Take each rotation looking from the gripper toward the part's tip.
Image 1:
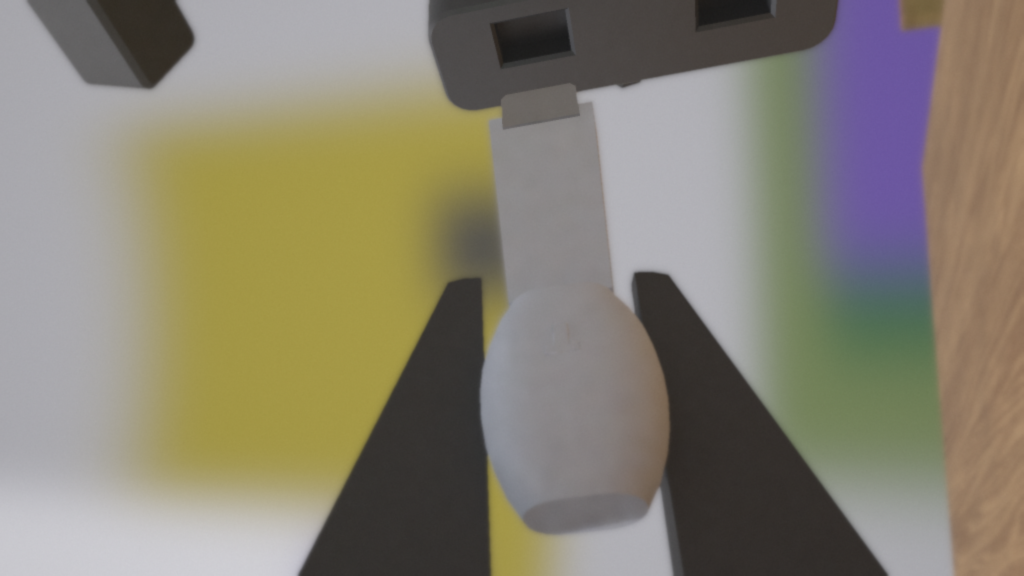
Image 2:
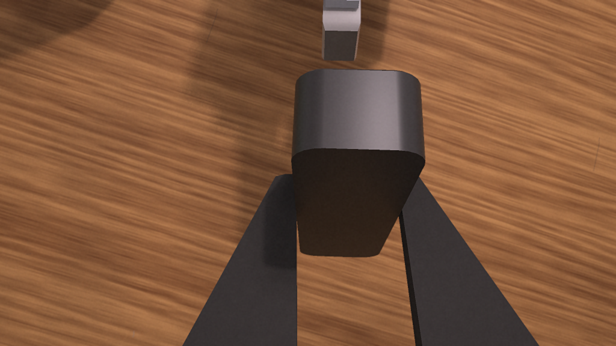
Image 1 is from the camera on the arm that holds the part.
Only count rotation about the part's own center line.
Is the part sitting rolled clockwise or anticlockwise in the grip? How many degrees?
anticlockwise, 11 deg
